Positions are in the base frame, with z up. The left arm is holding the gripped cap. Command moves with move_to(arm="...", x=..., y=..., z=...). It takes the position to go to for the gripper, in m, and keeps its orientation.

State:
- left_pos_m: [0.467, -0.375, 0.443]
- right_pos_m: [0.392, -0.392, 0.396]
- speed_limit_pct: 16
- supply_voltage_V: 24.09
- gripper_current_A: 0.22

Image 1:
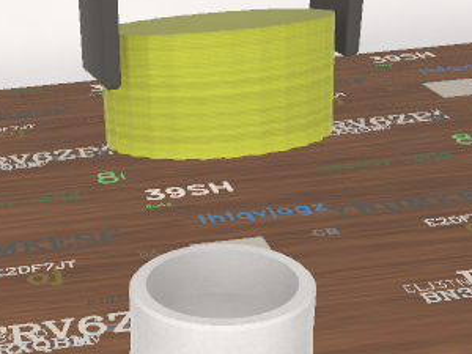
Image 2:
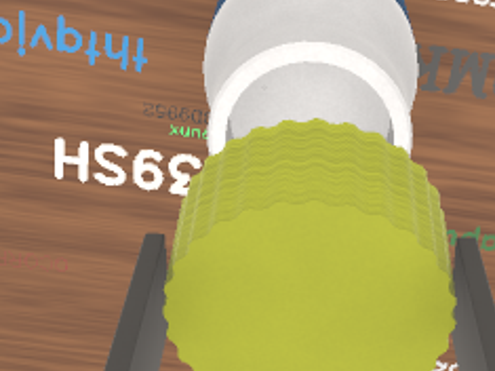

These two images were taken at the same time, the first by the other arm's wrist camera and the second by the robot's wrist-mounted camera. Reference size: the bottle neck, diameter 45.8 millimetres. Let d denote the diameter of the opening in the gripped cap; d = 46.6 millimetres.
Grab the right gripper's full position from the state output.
[0.392, -0.392, 0.396]
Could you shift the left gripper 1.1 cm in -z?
move_to(arm="left", x=0.467, y=-0.375, z=0.432)
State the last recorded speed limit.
16%
